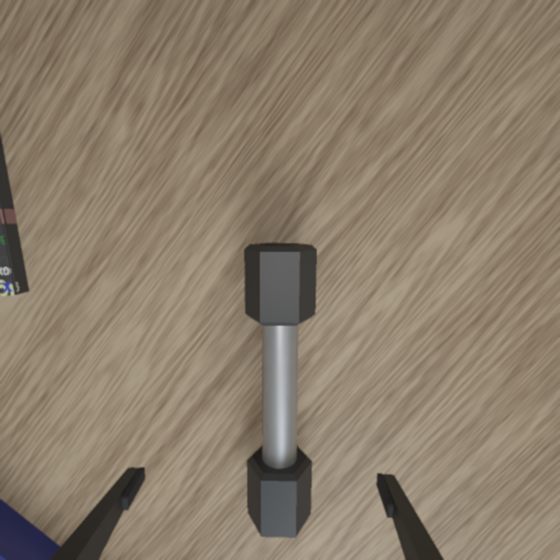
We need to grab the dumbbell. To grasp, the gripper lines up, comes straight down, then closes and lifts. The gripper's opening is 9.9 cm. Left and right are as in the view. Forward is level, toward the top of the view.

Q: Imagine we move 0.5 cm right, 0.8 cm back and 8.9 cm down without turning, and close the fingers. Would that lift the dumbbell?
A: Yes

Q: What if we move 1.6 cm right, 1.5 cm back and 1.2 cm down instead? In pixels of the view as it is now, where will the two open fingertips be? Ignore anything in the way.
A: [192, 484] and [403, 489]

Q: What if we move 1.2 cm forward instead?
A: [143, 448] and [377, 454]

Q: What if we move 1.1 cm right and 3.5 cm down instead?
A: [193, 426] and [381, 430]

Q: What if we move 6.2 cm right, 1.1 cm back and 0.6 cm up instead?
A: [288, 509] and [529, 516]

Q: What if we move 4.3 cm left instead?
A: [46, 470] and [274, 476]

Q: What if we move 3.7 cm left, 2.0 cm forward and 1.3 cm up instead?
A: [35, 448] and [290, 455]

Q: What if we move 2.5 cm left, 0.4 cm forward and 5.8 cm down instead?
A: [142, 396] and [309, 400]
